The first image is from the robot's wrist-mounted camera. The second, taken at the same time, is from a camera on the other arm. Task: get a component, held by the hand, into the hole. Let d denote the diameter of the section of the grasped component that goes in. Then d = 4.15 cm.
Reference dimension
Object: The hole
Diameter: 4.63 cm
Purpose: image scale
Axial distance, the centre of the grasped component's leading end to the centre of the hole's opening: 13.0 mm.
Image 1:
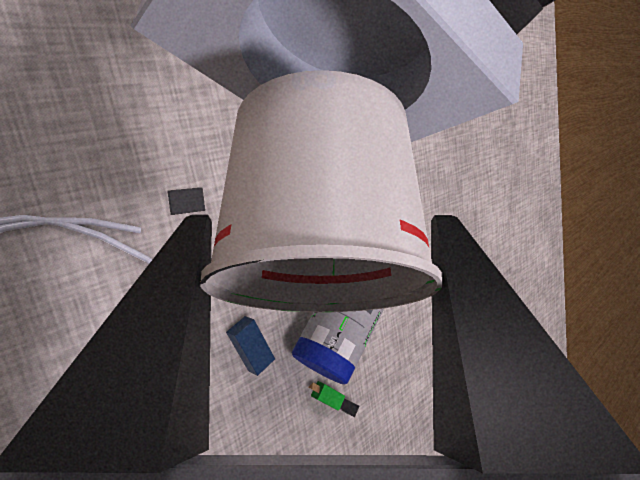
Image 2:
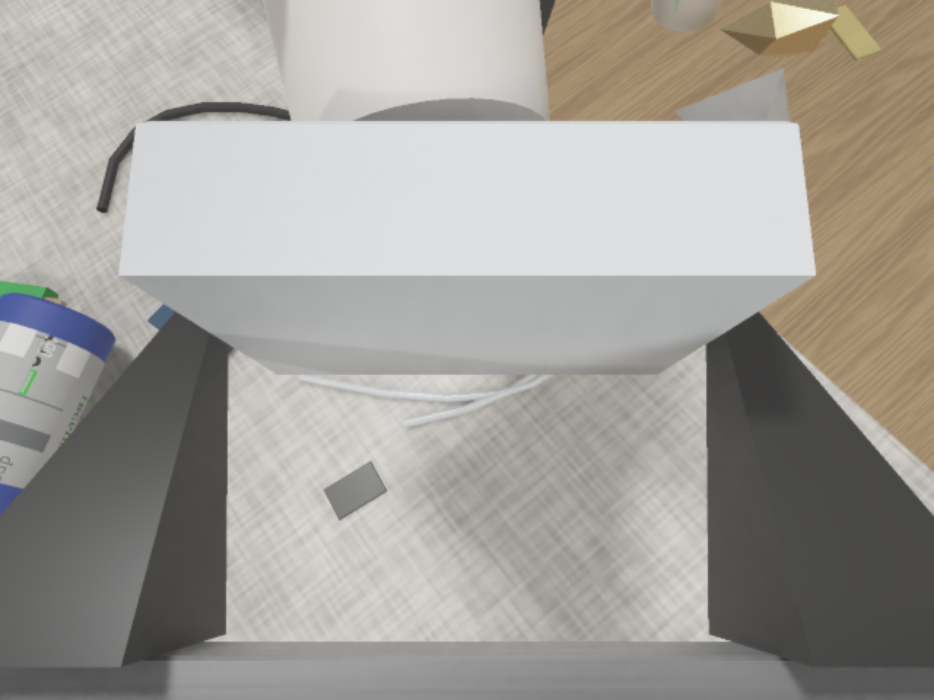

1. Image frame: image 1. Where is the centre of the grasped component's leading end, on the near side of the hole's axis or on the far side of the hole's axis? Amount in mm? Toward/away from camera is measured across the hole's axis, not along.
7.8 mm to the far side

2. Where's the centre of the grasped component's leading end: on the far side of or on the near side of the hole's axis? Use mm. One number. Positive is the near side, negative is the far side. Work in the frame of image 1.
-7.8

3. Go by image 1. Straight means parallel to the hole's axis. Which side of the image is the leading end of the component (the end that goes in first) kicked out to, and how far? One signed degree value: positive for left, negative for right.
12°

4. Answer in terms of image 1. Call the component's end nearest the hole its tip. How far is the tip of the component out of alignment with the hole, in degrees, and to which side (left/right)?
12 degrees, left
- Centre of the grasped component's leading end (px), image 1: (321, 128)
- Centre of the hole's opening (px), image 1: (333, 64)
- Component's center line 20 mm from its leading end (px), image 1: (321, 202)
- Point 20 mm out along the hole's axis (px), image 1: (315, 134)
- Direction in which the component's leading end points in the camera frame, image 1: [0.00, -0.95, 0.32]
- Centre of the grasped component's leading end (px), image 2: (428, 158)
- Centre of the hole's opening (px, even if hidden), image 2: (457, 215)
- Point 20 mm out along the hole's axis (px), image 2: (457, 100)
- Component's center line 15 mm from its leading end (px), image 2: (414, 74)
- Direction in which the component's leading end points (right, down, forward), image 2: [0.16, 0.98, -0.08]
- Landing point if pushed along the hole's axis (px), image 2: (427, 231)
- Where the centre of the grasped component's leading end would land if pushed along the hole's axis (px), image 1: (331, 85)
